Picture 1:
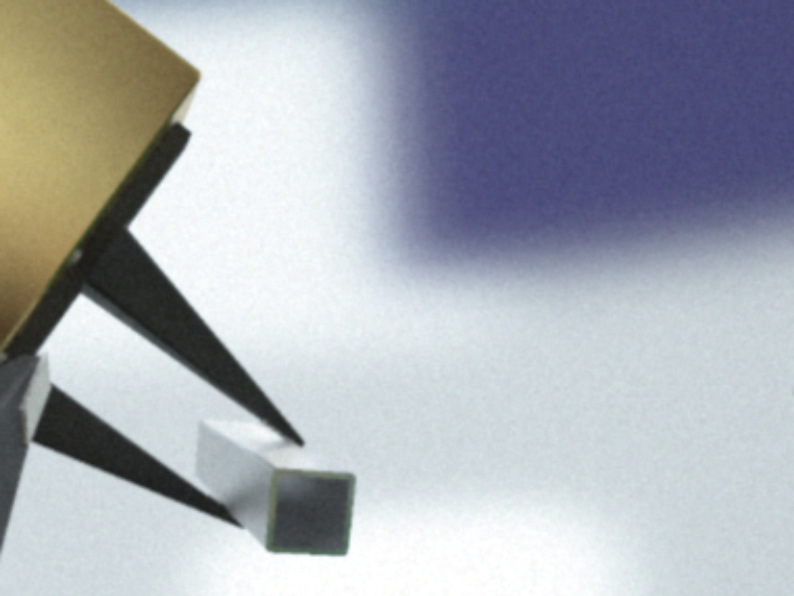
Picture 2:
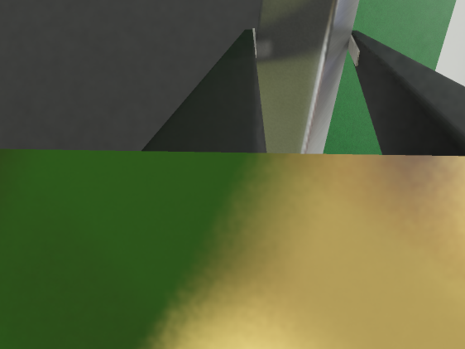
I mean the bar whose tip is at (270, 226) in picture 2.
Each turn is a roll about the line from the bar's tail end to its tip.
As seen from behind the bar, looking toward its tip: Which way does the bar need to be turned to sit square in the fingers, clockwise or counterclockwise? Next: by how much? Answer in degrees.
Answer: counterclockwise, 32 deg
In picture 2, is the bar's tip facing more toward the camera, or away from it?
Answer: away
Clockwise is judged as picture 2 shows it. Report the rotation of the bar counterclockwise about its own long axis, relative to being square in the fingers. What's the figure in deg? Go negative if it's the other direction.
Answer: -32
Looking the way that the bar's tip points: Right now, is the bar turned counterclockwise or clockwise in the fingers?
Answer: clockwise
